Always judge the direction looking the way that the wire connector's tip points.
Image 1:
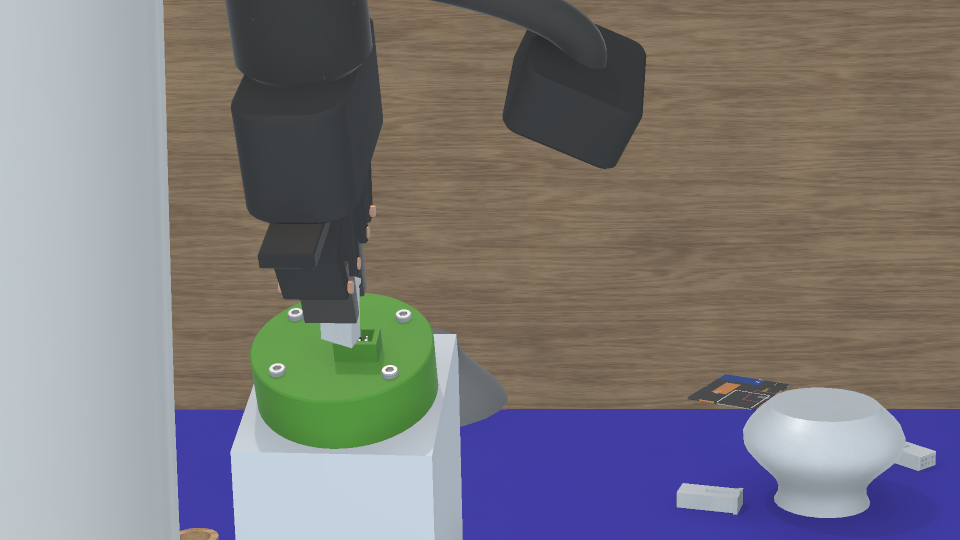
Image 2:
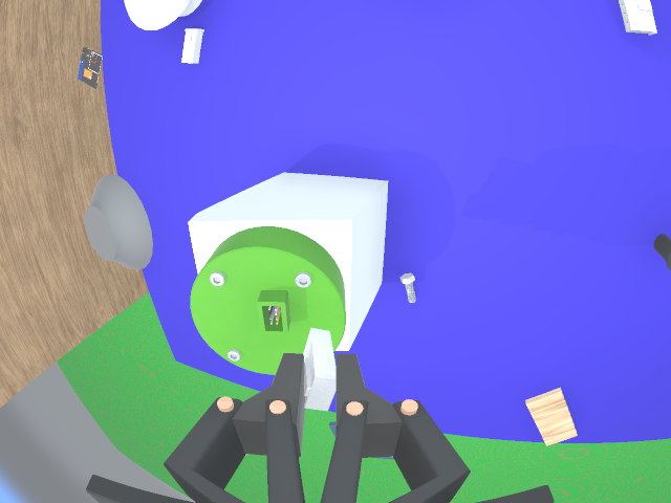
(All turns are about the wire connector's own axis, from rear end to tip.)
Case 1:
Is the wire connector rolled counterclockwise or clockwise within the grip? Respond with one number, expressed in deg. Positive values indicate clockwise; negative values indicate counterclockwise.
+16
